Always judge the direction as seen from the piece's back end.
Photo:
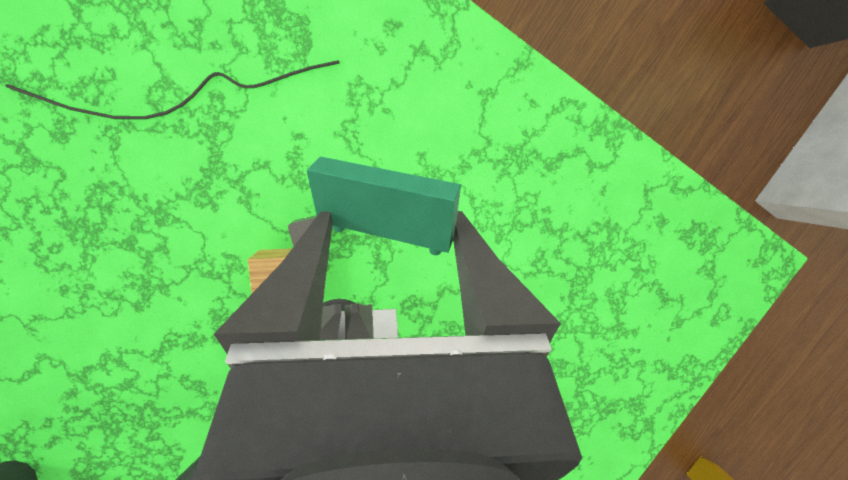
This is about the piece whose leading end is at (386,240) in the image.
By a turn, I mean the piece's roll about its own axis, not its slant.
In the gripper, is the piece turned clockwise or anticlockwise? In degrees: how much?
clockwise, 21°
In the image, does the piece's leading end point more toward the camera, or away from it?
away
